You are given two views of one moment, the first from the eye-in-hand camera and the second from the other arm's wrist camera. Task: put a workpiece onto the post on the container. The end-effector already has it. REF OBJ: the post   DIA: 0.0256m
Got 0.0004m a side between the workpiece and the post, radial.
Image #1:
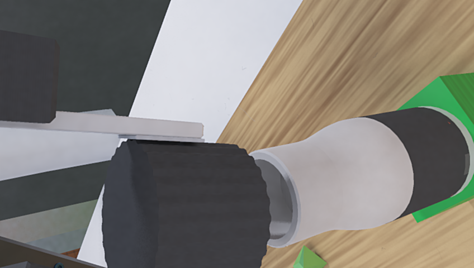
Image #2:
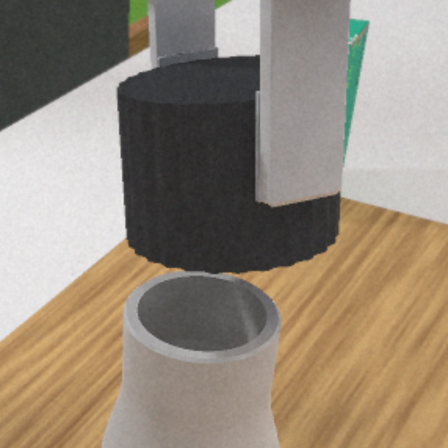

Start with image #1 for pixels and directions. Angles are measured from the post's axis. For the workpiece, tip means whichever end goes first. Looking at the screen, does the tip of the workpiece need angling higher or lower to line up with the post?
Higher
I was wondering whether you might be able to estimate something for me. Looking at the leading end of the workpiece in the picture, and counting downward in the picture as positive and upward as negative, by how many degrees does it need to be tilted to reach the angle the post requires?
-11°
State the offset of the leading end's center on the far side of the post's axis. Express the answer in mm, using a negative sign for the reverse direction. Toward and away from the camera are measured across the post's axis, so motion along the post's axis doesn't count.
-4.0
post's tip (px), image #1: [264, 199]
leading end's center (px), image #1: [227, 212]
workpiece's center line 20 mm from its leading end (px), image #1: [146, 217]
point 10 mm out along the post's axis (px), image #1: [233, 208]
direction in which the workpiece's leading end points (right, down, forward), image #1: [0.83, 0.06, 0.56]
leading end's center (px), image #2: [229, 231]
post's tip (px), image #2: [201, 311]
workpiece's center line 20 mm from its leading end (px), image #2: [227, 106]
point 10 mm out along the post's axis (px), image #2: [205, 261]
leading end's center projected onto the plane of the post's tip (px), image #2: [221, 304]
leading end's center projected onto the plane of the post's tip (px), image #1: [274, 199]
